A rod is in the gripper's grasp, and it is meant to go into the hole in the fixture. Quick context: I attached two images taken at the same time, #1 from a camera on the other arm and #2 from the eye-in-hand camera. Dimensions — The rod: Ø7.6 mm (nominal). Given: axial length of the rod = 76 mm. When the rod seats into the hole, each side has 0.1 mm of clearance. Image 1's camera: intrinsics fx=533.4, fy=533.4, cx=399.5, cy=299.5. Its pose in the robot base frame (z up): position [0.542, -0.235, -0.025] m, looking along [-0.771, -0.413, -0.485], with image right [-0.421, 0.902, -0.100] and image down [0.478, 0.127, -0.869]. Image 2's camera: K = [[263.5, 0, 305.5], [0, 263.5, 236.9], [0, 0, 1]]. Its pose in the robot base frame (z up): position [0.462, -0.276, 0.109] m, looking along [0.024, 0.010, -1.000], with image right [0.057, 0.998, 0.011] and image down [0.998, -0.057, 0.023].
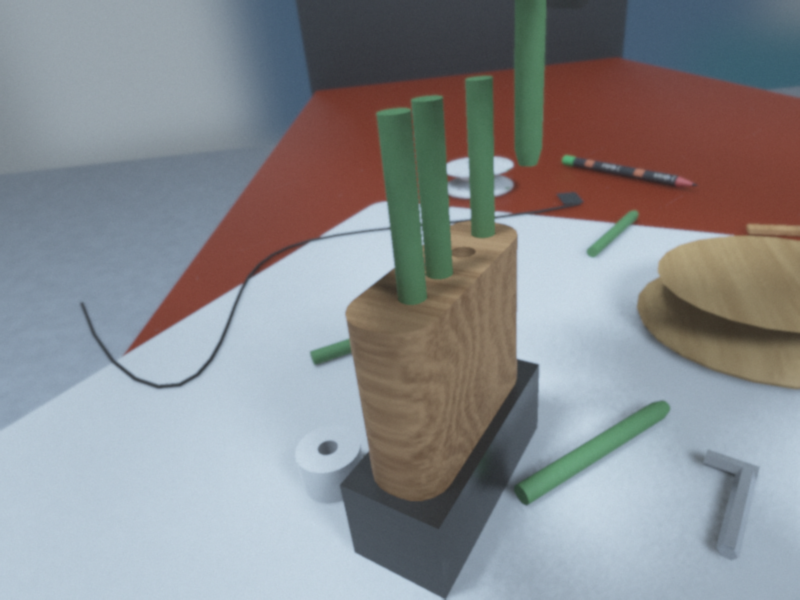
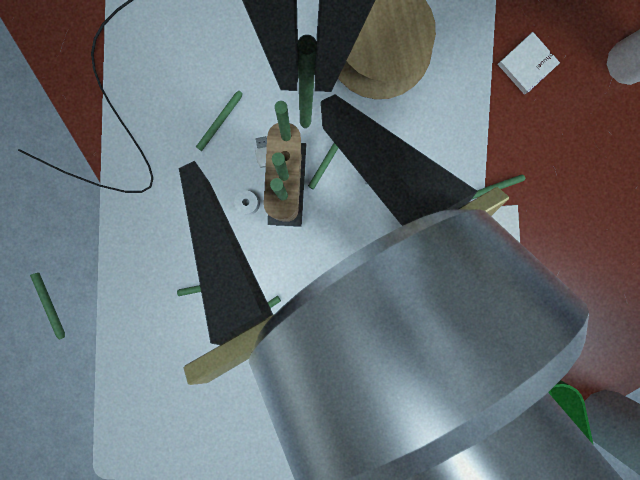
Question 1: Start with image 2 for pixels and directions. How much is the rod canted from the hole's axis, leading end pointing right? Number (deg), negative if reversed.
0
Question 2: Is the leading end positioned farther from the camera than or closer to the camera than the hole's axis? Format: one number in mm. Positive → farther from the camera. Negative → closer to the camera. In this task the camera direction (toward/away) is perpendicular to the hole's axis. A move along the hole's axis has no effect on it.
12.8
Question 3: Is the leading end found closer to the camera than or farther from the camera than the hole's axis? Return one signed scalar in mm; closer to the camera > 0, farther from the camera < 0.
-12.8
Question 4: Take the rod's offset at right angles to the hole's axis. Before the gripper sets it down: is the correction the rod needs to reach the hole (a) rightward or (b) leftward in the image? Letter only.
b
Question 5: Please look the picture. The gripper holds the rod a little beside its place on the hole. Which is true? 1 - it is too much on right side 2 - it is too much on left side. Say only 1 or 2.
1
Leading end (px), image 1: (527,164)
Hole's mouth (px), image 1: (462,252)
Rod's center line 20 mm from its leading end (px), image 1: (529,89)
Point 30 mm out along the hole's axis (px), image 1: (458,151)
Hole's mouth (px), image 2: (285,155)
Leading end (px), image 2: (305,124)
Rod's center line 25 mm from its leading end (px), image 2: (305,106)
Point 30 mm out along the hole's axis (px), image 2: (281,142)
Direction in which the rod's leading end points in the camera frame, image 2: [-0.01, -0.02, 1.00]
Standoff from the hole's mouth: 23.1 mm
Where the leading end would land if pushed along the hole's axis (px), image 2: (305,137)
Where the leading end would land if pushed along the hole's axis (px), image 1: (526,238)
